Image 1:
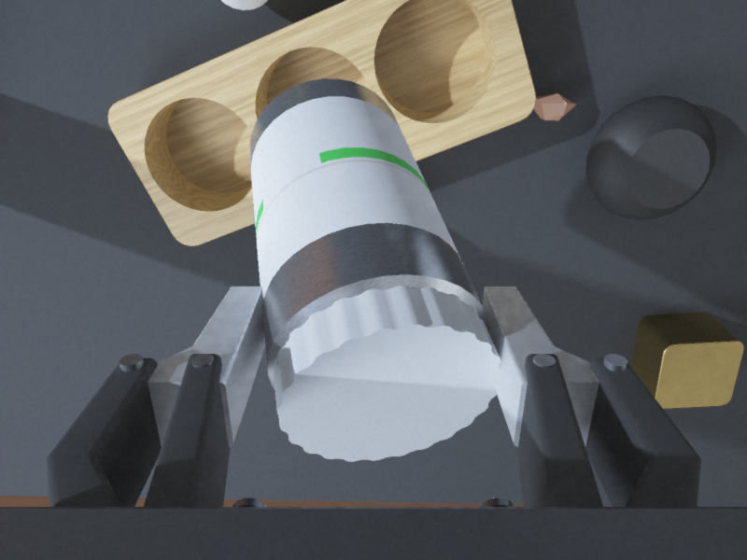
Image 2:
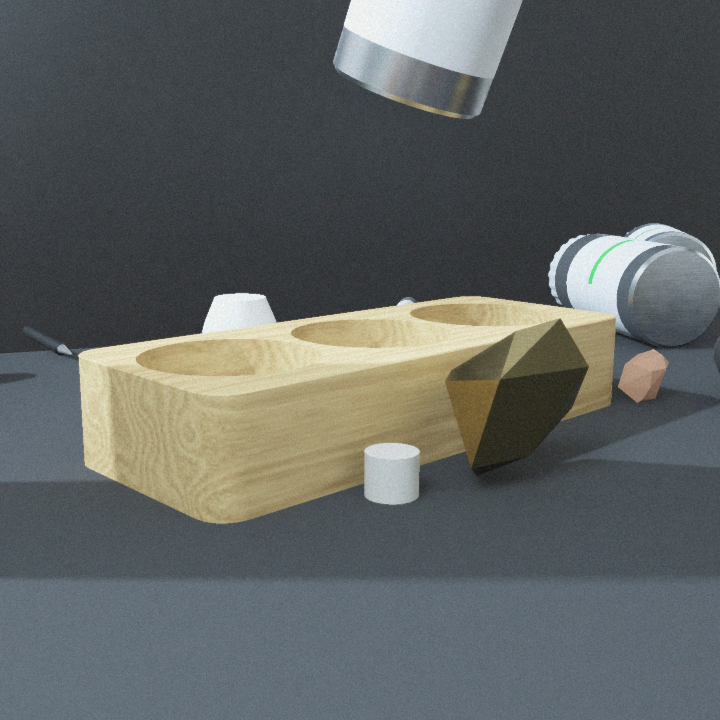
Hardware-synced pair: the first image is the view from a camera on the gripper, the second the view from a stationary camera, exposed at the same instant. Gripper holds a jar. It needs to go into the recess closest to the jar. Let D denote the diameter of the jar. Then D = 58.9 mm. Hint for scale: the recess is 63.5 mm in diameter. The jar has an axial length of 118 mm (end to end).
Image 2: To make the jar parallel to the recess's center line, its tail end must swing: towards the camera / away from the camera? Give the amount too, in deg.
12.8° away

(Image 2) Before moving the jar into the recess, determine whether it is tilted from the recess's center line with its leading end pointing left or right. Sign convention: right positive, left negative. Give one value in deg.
-18.0

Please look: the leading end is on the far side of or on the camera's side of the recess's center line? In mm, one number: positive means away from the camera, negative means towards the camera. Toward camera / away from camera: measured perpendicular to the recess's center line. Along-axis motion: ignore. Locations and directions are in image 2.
5.1

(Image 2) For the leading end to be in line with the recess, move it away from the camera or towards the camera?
Towards

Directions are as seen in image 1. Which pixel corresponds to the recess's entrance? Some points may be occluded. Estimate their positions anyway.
(314, 110)

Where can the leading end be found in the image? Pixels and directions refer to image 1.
(326, 148)

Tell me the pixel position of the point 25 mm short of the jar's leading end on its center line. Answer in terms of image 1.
(335, 185)

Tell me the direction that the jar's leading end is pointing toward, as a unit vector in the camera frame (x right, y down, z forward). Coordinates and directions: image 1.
[-0.20, -0.69, 0.70]

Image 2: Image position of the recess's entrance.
(371, 332)

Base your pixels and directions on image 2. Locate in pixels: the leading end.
(405, 92)

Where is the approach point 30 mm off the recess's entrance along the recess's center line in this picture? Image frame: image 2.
(371, 256)

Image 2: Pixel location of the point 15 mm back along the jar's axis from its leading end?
(418, 53)

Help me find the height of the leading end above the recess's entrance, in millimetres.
91.6

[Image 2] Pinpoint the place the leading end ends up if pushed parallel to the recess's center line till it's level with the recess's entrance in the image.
(401, 330)

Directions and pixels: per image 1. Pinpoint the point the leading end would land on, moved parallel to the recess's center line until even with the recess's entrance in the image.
(339, 111)

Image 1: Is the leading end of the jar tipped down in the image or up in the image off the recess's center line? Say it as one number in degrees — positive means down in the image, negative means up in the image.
-18.5
